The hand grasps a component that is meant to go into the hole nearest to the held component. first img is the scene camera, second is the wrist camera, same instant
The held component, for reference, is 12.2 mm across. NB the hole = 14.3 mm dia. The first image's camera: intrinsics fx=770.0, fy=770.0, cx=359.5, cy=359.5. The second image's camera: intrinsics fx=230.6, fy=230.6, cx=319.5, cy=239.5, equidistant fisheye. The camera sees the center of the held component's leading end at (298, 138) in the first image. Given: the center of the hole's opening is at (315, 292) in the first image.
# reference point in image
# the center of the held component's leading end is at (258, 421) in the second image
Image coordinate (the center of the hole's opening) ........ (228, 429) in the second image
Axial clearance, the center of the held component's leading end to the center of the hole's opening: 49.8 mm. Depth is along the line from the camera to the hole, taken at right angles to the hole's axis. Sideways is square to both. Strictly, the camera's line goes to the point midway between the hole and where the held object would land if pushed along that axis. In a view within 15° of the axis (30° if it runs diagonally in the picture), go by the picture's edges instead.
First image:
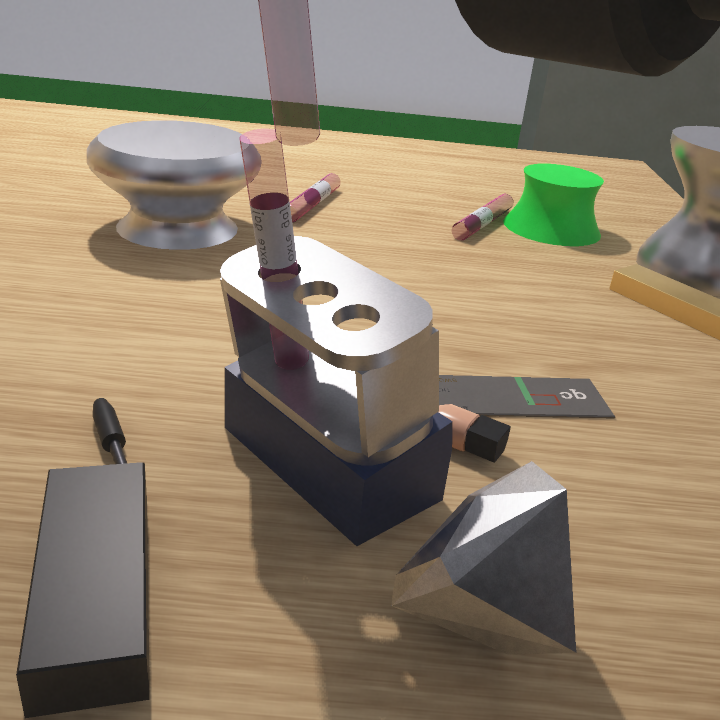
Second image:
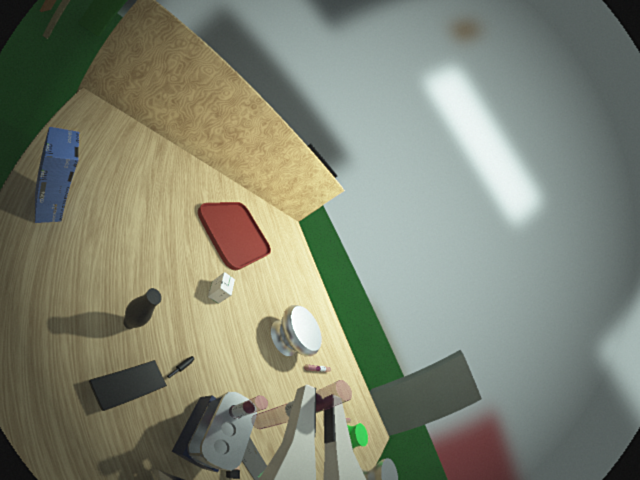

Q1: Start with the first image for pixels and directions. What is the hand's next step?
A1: It's lined up and straight, so guide it straight in.
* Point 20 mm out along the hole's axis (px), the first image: (309, 235)
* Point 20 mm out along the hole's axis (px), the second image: (239, 426)
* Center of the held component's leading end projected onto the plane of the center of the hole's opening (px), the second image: (228, 429)
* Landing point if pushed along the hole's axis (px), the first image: (315, 292)
